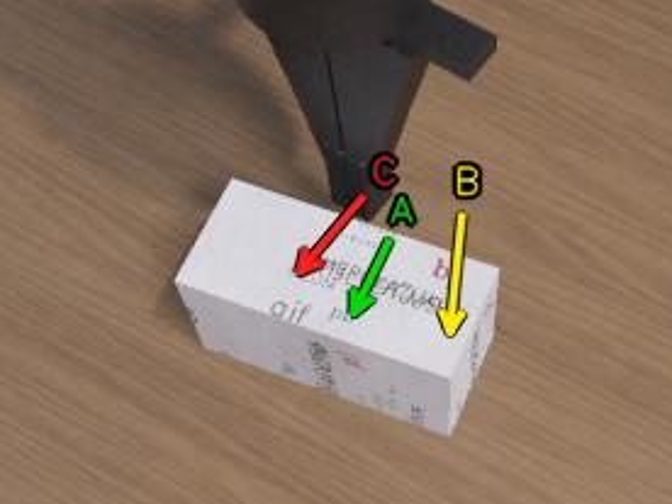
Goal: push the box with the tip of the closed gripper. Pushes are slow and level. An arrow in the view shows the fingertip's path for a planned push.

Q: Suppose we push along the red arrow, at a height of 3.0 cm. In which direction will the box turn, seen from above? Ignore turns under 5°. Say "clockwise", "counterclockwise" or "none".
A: counterclockwise
